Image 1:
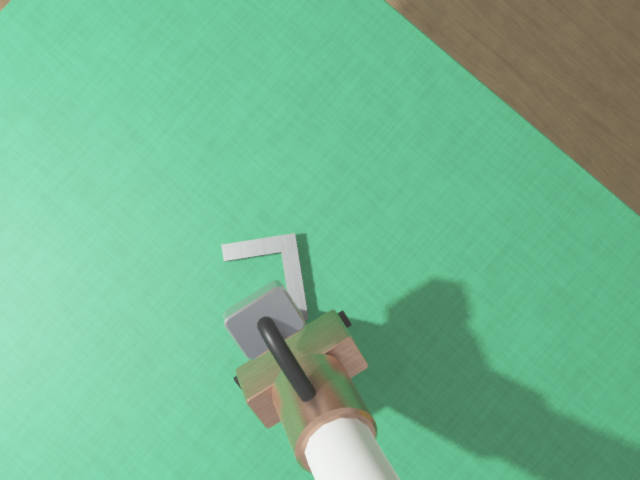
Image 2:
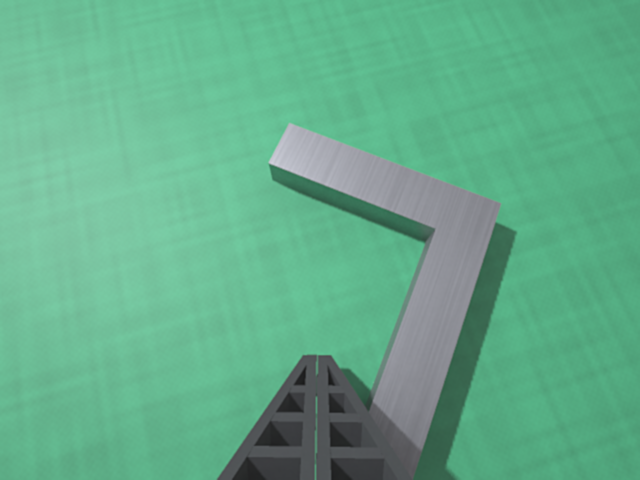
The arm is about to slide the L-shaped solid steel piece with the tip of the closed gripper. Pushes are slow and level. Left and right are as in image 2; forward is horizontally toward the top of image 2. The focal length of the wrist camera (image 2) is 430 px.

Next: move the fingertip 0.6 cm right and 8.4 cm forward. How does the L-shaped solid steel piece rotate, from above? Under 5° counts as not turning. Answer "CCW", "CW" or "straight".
CW
